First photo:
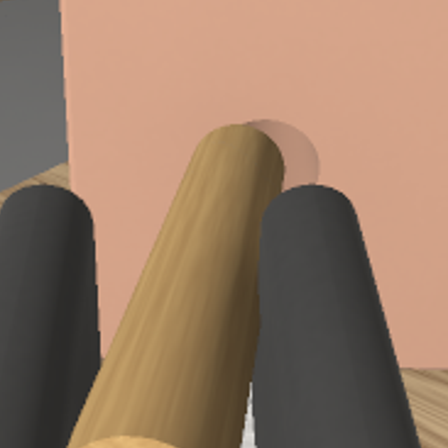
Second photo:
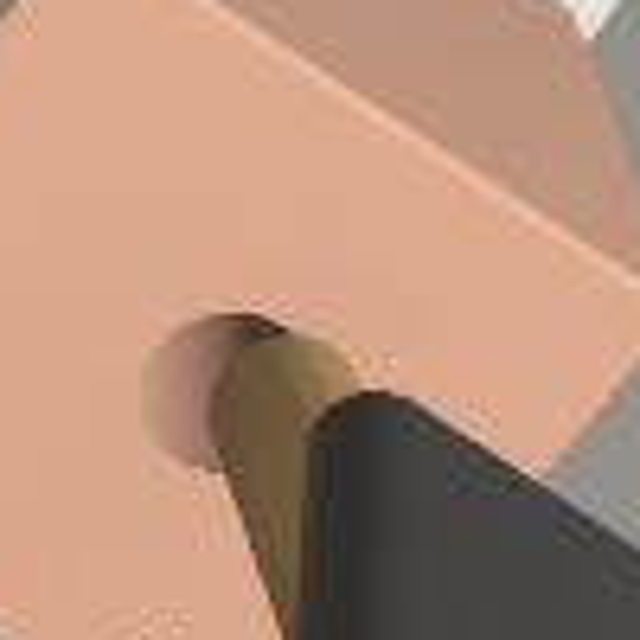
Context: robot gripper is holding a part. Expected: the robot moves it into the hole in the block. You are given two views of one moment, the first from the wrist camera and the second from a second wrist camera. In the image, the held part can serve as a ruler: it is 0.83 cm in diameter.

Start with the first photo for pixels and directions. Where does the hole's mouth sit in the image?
[264, 169]
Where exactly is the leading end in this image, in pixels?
[237, 169]
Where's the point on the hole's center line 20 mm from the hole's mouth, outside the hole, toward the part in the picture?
[271, 290]
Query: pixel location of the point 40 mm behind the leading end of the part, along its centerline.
[164, 422]
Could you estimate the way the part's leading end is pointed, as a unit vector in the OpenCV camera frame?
[0.15, -0.36, 0.92]
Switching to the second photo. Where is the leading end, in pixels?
[283, 404]
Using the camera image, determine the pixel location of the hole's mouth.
[231, 394]
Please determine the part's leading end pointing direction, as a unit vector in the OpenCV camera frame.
[-0.24, -0.33, 0.91]
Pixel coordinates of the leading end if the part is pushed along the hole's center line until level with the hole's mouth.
[281, 375]
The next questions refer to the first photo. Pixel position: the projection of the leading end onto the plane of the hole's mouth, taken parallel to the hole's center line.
[237, 153]
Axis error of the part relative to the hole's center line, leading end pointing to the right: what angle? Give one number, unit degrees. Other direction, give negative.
+5
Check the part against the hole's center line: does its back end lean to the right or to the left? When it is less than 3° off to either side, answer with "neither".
Left
